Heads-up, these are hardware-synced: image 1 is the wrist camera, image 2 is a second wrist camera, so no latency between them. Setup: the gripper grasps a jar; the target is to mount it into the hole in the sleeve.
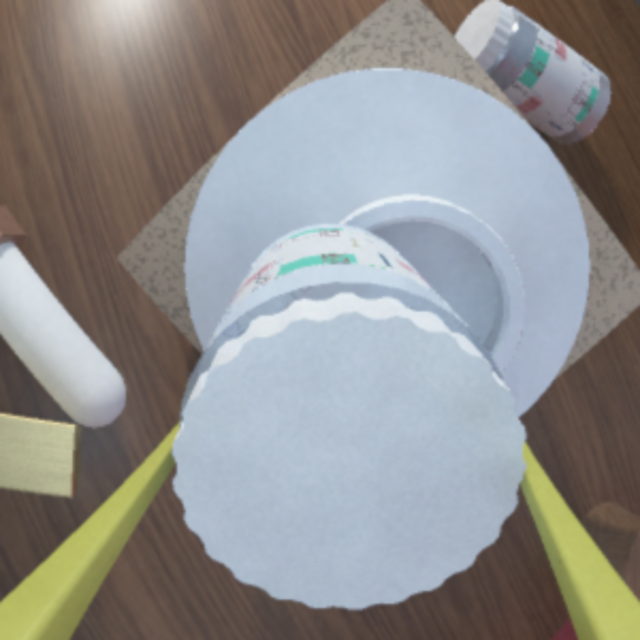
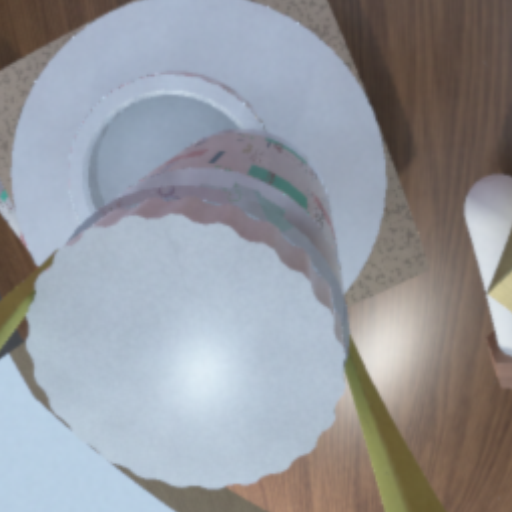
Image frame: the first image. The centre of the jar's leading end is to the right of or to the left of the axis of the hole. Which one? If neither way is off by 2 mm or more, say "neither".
left
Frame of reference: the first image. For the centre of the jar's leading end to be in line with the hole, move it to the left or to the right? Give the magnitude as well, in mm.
29.9 mm right
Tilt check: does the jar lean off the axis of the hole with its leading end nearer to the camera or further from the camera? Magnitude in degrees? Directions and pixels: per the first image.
1 degree further
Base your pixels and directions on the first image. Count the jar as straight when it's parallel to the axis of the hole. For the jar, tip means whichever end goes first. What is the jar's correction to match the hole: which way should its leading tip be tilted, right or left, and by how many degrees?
Right, 7 degrees
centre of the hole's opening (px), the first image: [413, 314]
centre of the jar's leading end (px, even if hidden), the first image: [330, 314]
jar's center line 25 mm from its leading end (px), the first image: [332, 336]
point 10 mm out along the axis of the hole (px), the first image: [415, 322]
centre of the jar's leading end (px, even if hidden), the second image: [243, 213]
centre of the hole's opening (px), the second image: [170, 183]
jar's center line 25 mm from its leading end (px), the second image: [234, 234]
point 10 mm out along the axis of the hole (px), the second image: [167, 190]
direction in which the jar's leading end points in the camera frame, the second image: [0.12, -0.14, 0.98]
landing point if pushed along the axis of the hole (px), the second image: [243, 209]
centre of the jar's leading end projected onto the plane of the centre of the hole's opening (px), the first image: [331, 310]
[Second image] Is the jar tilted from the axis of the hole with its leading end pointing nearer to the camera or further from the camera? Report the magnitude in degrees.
0 degrees
